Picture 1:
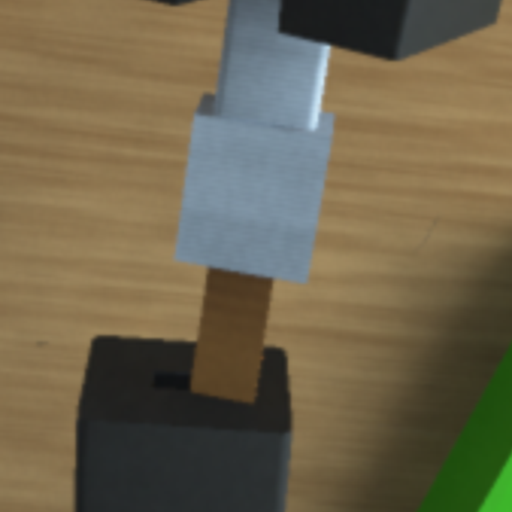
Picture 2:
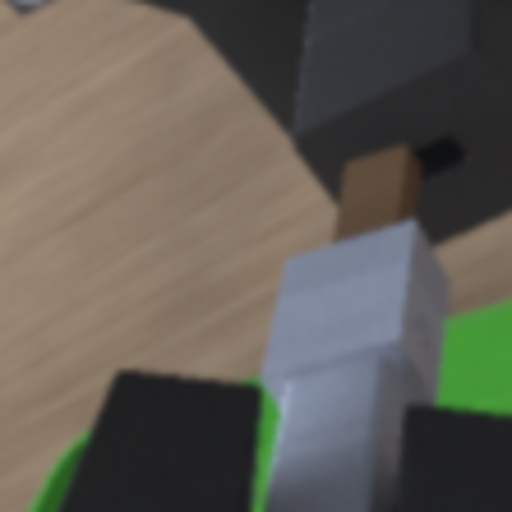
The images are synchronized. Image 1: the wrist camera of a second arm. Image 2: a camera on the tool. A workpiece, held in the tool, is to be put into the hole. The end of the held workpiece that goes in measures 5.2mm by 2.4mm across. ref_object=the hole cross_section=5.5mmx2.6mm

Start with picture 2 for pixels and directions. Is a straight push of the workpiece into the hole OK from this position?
Not yet. Swing the workpiece's rear end 4 degrees right and 2 degrees towards the camera, pivoting on its tip. Roll it 6 degrees counterclockwise, as seen from its rear end. Shift the workpiece 3.5 mm right. Then guide it straight in.
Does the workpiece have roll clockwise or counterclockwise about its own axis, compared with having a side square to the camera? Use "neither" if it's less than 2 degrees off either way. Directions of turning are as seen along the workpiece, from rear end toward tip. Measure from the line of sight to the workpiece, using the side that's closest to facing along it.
Counterclockwise
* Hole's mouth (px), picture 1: [186, 381]
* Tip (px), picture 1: [223, 390]
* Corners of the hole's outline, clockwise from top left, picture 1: [155, 371], [219, 375], [219, 391], [153, 386]
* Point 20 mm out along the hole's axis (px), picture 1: [200, 154]
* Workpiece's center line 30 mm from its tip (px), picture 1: [277, 36]
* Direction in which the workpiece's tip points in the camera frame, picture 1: [-0.12, 0.94, 0.32]
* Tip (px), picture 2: [384, 164]
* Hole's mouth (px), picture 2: [429, 162]
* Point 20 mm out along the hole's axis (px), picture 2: [425, 339]
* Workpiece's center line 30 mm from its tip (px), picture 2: [337, 460]
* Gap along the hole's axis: 0.4 mm
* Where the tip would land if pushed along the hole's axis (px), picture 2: [384, 161]
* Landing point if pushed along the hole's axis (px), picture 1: [222, 394]
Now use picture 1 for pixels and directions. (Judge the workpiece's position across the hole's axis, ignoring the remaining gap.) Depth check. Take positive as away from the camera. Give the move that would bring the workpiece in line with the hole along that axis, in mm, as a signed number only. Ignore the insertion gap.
+1.7
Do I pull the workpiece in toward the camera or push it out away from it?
Push it out away from the camera, 1.7 mm.
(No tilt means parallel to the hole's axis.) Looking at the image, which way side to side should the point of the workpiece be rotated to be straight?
Right
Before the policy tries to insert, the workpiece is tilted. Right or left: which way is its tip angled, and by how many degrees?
Left, 4 degrees
